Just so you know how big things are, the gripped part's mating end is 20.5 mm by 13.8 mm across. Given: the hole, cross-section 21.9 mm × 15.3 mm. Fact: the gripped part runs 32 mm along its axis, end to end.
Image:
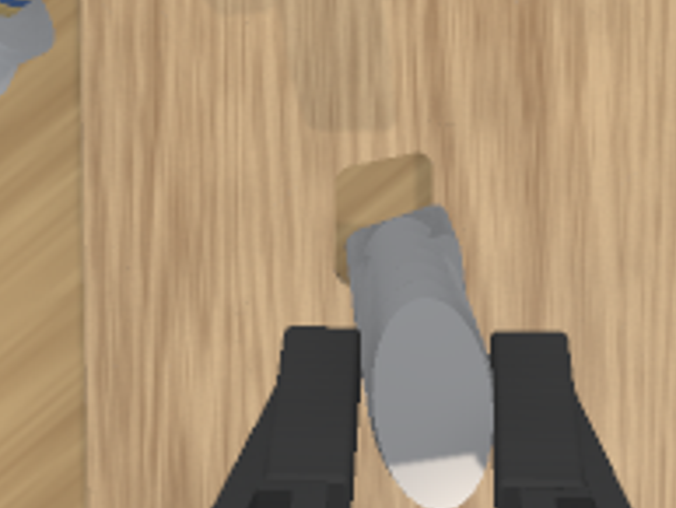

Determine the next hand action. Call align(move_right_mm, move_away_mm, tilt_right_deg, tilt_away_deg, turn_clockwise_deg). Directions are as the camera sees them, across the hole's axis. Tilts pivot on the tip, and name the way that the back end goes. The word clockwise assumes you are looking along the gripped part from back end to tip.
align(-0.8, 3.2, -1, 3, 6)

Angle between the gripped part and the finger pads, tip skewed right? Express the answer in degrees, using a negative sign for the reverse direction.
-7

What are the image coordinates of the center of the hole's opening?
(384, 224)

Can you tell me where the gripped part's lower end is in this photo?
(403, 286)

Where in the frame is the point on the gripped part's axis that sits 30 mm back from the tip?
(430, 394)

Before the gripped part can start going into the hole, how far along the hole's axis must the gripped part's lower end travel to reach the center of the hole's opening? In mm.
29 mm

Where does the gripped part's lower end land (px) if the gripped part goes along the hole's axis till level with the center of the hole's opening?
(384, 203)
